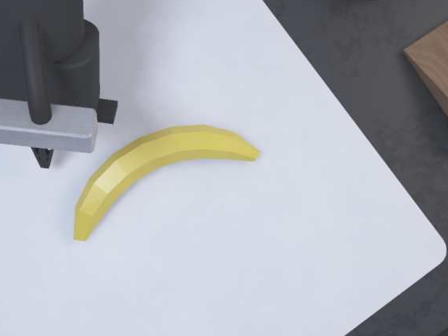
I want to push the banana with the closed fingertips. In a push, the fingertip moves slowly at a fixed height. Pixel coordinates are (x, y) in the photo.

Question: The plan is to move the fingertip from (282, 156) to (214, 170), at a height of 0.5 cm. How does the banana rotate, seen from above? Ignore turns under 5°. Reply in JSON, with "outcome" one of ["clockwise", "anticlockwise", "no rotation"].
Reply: {"outcome": "no rotation"}
